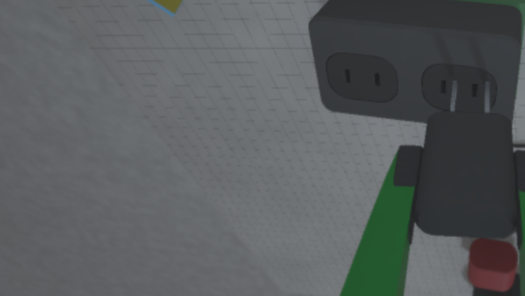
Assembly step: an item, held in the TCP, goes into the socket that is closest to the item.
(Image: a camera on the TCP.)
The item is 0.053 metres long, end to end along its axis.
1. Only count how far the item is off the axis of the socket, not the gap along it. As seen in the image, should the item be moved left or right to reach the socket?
Left
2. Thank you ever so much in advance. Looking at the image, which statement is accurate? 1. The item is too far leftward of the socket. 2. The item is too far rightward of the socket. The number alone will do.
2
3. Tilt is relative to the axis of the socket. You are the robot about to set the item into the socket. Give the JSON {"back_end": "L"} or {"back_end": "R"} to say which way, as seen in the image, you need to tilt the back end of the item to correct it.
{"back_end": "L"}
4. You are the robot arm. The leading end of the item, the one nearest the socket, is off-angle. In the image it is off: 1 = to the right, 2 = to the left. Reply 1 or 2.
2
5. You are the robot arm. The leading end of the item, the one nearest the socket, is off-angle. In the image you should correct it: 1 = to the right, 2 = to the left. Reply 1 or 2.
1
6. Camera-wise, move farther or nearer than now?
Farther
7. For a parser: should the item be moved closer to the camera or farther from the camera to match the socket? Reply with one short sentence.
It should be moved farther from the camera.
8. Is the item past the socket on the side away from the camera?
No
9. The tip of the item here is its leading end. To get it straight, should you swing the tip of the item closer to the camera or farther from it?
farther
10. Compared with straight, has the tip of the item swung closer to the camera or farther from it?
closer
